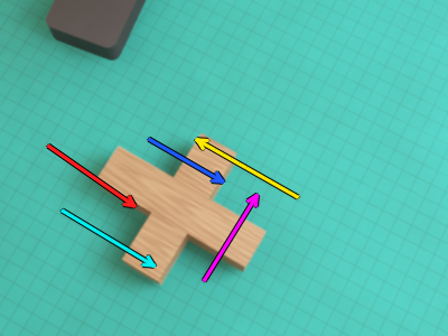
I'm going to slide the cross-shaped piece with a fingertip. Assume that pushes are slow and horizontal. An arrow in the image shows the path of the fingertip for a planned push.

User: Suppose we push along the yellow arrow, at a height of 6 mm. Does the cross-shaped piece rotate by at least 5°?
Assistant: Yes
